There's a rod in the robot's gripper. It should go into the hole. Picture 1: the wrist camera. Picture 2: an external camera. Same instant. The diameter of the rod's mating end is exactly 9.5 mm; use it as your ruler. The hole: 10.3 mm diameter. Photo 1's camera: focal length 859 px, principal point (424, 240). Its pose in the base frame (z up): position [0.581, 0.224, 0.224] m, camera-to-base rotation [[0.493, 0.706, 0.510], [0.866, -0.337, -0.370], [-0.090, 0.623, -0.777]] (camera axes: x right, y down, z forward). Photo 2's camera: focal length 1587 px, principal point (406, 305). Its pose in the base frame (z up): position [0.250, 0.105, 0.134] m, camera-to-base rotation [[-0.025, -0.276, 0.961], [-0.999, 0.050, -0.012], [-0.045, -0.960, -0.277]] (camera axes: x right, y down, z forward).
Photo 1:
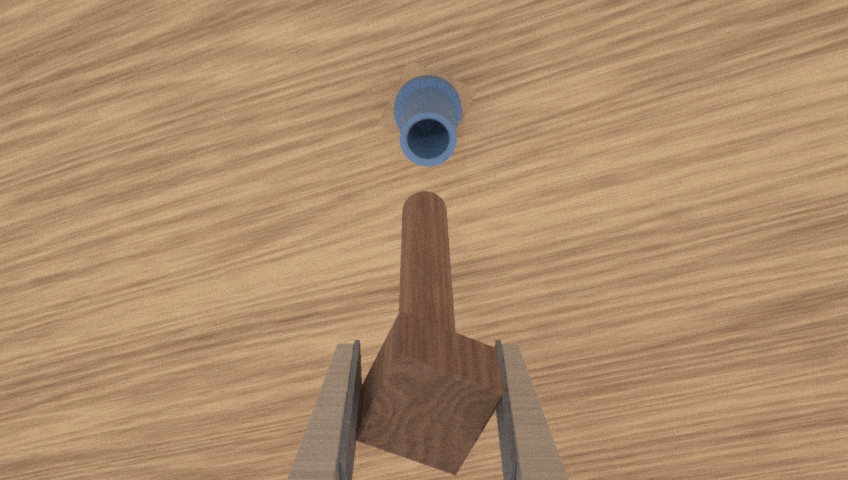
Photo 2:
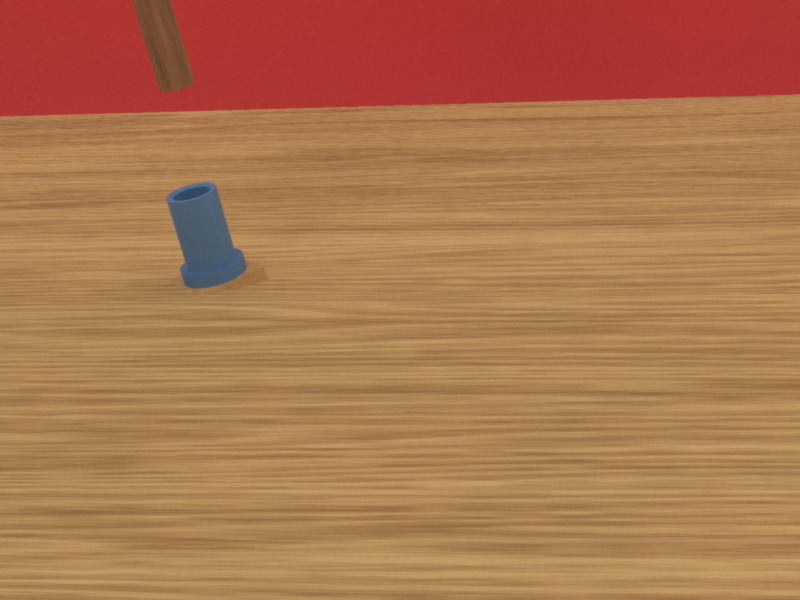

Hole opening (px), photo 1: (428, 140)
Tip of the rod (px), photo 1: (424, 211)
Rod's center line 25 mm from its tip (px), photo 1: (425, 266)
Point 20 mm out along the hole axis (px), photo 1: (428, 171)
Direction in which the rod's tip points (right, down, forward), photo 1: [-0.01, -0.45, 0.89]
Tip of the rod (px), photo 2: (177, 85)
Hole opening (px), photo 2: (191, 192)
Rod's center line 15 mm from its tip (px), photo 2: (160, 31)
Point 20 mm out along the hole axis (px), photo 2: (170, 122)
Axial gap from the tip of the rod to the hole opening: 28.1 mm
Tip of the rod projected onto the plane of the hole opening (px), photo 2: (205, 183)
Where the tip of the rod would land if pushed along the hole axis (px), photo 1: (424, 162)
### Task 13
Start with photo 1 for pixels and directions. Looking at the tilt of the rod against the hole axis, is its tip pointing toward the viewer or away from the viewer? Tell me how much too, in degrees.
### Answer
1° away
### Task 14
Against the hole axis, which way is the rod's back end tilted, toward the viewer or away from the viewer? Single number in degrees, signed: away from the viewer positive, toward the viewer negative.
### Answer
-1
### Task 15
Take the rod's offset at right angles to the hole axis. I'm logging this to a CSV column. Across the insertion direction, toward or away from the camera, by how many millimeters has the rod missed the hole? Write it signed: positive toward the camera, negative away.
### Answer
-5.8
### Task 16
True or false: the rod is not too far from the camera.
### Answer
False
